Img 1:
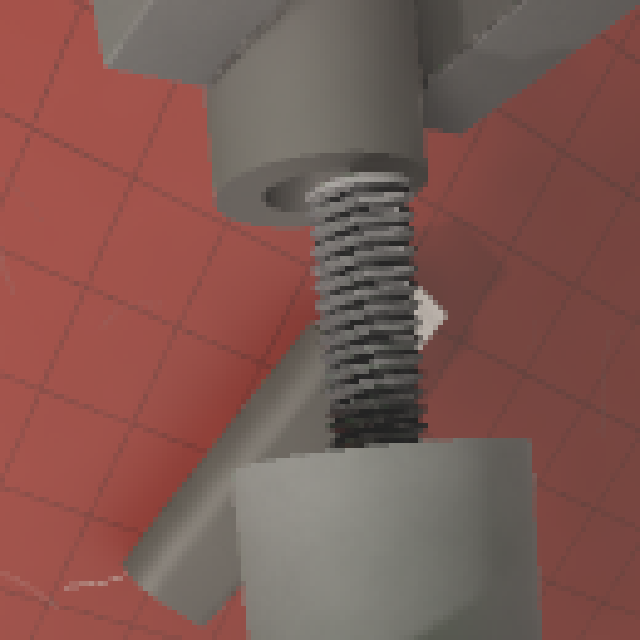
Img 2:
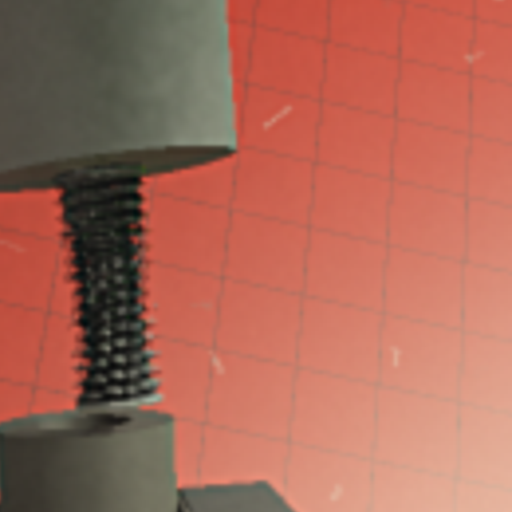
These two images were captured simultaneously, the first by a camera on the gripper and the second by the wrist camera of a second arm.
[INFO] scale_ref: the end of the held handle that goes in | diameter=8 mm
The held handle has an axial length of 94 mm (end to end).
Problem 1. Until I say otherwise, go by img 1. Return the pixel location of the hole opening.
(321, 192)
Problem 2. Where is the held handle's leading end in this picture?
(358, 186)
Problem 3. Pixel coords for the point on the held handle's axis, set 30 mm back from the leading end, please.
(390, 595)
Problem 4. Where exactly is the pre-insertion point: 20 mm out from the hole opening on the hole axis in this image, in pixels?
(343, 448)
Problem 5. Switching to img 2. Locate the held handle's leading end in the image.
(119, 405)
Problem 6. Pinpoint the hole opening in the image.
(82, 421)
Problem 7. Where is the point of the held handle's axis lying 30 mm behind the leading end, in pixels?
(87, 39)
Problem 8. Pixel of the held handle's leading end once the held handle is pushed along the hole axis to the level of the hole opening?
(120, 431)
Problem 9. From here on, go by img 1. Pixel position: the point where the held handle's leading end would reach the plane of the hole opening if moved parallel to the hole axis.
(356, 155)
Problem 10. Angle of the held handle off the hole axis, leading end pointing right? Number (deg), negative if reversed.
0
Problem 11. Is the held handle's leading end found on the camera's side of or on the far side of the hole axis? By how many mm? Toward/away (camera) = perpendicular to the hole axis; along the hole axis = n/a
camera's side, 7.1 mm
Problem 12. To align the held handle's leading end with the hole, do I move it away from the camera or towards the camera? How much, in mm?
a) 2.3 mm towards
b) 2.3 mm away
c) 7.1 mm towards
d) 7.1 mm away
d
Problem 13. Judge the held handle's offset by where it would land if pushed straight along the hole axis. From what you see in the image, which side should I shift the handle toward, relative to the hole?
The left
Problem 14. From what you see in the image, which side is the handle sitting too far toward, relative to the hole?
The right
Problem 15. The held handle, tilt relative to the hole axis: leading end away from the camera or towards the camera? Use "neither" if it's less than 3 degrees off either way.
towards
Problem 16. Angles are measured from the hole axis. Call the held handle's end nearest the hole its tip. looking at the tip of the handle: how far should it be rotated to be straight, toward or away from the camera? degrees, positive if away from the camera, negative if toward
+4°
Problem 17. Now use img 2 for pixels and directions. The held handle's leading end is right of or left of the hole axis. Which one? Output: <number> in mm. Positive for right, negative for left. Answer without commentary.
3.3
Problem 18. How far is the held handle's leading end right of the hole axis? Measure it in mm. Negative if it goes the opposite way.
3.3
